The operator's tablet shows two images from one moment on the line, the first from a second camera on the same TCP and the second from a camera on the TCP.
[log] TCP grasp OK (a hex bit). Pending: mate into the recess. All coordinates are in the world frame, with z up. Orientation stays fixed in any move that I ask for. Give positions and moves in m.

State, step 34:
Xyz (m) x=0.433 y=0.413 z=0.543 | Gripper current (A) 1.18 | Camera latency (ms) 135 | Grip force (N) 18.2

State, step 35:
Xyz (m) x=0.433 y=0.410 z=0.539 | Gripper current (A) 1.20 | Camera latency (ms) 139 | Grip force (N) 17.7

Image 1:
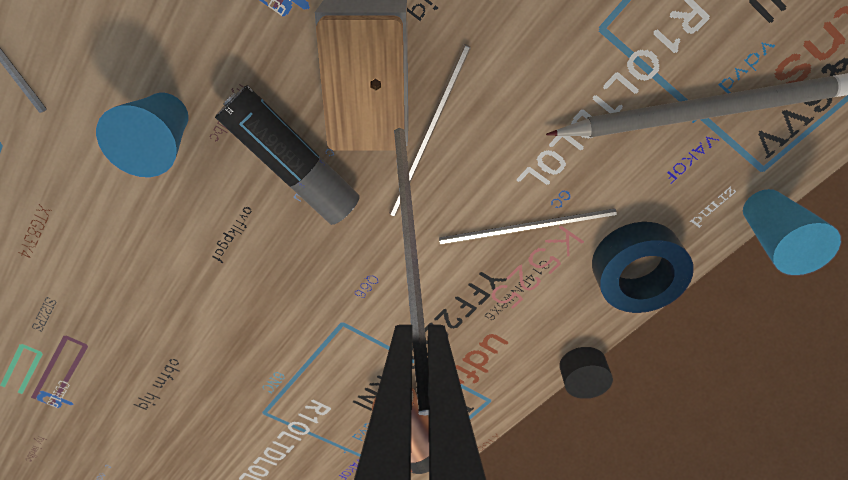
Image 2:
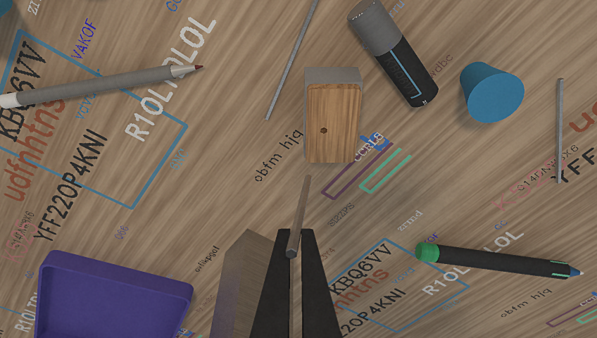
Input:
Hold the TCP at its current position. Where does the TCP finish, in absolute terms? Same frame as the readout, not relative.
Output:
x=0.433 y=0.410 z=0.539

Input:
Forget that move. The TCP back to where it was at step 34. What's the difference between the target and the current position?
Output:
x=0.000 y=0.003 z=0.004

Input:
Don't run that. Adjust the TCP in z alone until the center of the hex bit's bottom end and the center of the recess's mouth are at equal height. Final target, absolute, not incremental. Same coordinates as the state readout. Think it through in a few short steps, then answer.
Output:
Now at x=0.433 y=0.410 z=0.539
Move by x=0.000 y=0.000 z=-0.043
x: 0.433 + 0.000 = 0.433
y: 0.410 + 0.000 = 0.410
z: 0.539 - 0.043 = 0.496
Final answer: x=0.433 y=0.410 z=0.496
